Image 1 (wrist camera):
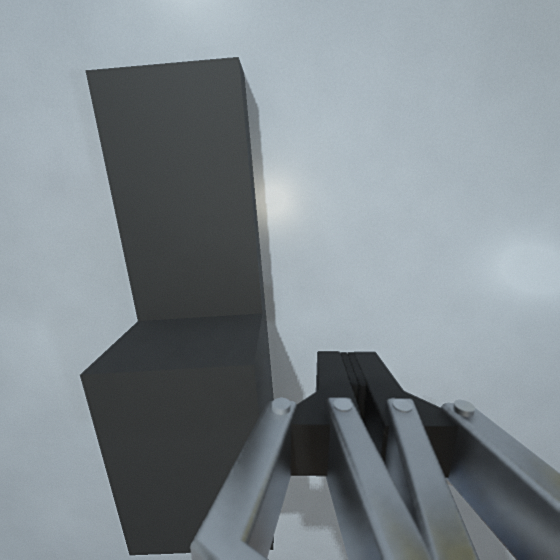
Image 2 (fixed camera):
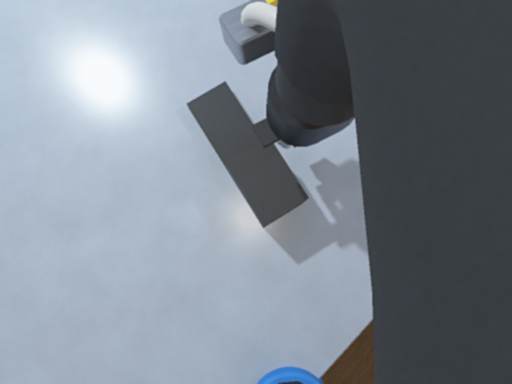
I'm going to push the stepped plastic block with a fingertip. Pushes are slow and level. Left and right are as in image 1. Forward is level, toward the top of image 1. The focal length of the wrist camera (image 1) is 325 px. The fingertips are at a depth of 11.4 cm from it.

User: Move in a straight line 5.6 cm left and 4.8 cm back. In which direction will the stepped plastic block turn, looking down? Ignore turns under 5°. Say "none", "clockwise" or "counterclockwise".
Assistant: clockwise
